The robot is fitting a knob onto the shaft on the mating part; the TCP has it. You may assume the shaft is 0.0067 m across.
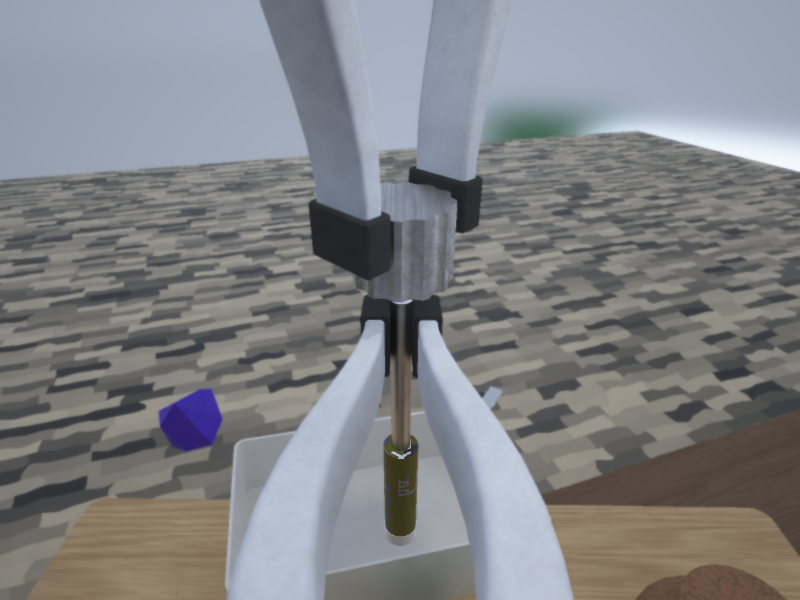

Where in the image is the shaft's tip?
[401, 298]
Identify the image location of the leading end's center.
[401, 275]
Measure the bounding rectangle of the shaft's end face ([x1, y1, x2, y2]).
[390, 292, 412, 304]
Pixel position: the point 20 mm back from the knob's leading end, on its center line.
[401, 207]
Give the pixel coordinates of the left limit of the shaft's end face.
[390, 298]
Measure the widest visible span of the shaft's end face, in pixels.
23 px
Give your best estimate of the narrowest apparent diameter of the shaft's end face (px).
12 px
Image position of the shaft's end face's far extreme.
[401, 292]
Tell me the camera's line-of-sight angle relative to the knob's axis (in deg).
61°
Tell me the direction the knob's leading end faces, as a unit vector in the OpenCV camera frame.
[0.00, 0.85, 0.52]
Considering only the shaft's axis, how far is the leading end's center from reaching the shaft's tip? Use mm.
9 mm
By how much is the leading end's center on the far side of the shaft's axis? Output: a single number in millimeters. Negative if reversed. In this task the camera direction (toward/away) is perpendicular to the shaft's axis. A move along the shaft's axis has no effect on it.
-3
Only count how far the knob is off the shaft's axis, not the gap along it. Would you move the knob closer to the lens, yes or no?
No
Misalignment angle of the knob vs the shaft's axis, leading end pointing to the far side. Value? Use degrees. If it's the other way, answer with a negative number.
0
